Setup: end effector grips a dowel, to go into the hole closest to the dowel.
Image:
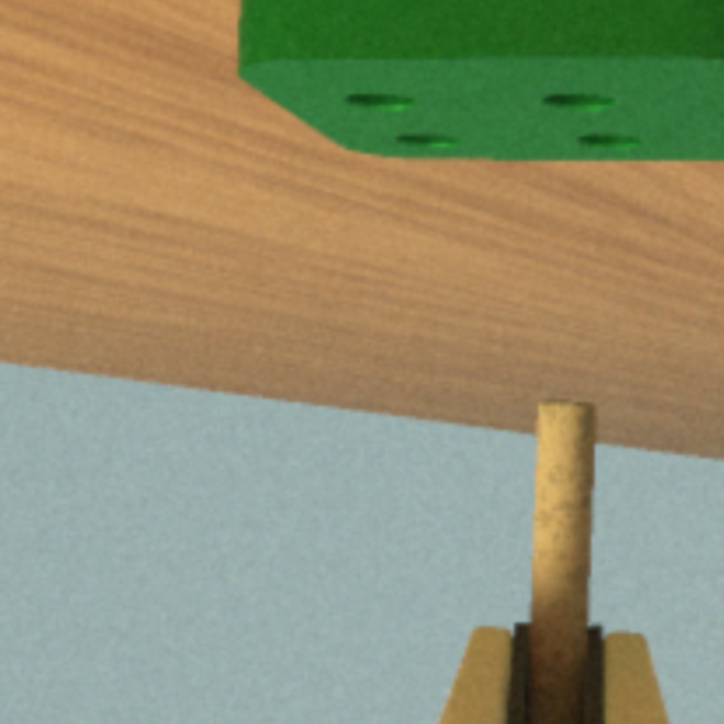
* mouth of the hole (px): (610, 141)
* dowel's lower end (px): (567, 402)
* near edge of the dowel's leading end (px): (567, 401)
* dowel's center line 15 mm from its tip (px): (560, 583)
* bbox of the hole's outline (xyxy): [577, 135, 642, 147]
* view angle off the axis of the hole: 79°
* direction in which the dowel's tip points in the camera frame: [0.04, -1.00, -0.03]
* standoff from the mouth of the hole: 21.6 mm
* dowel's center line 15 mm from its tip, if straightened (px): (560, 583)
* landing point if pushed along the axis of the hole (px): (577, 140)
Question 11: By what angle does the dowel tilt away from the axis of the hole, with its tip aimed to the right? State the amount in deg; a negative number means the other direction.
0
